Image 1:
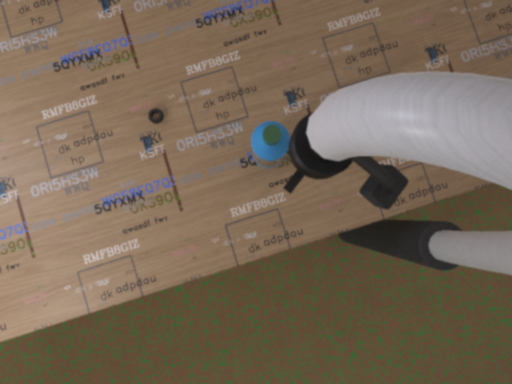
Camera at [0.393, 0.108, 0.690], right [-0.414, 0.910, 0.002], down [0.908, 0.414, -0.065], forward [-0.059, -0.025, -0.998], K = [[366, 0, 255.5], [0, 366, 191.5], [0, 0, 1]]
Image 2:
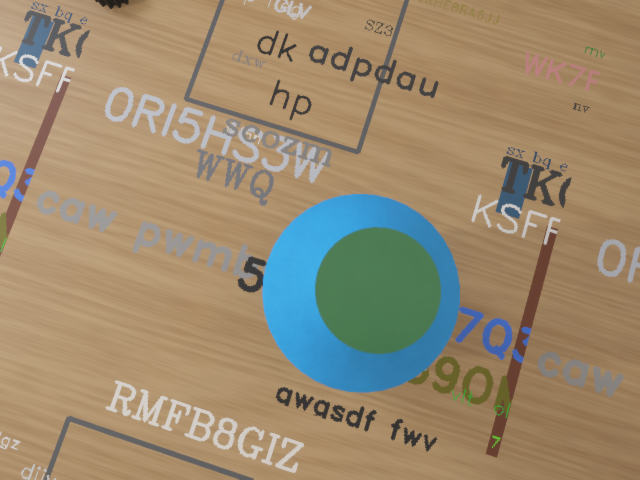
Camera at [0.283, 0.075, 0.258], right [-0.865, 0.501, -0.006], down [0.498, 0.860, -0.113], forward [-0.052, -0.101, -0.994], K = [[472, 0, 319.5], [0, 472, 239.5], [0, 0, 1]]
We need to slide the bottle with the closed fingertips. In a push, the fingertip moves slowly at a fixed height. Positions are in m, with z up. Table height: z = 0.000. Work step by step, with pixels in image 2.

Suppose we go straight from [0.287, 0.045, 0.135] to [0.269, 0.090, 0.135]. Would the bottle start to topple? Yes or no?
Center of mass: [352, 291]
Path: [254, 205] to [400, 318]
The push is 0.135 m up, and the edge of the base is 0.031 m past the center of mass.
Tipping takes table friction over about 0.2, and most tables have more.
Answer: Yes
